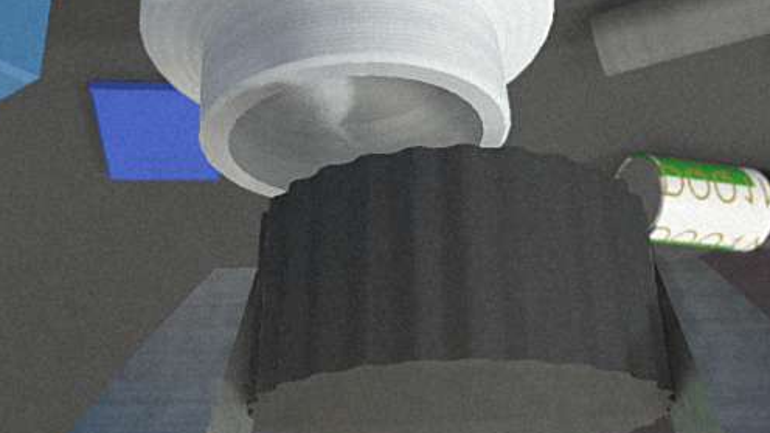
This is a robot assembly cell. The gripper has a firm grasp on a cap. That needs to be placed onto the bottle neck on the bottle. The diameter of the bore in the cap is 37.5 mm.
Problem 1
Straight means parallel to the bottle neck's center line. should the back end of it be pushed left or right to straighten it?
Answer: right
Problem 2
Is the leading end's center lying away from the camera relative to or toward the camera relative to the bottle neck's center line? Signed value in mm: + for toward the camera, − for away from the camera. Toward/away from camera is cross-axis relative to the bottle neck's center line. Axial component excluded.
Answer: 0.4
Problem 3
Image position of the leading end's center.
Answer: (451, 231)
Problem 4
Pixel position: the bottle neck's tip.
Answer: (356, 143)
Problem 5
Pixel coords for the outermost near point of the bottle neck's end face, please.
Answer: (343, 63)
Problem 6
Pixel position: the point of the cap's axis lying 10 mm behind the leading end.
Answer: (455, 321)
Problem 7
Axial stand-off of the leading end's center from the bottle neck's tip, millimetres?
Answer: 12.3 mm
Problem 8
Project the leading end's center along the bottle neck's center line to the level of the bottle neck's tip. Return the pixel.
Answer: (440, 134)
